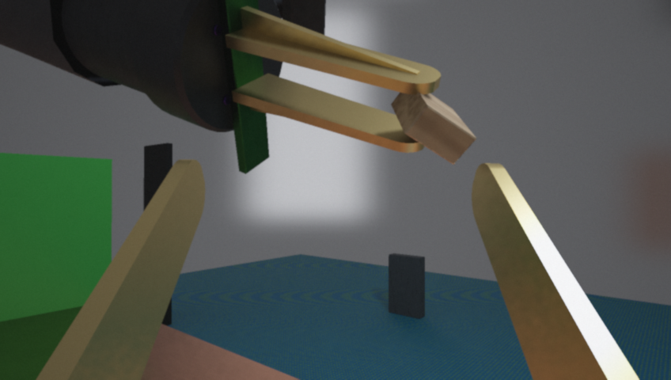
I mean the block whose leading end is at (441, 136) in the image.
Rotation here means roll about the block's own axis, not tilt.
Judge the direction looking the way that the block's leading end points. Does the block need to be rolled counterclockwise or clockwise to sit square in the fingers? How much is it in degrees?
32° clockwise
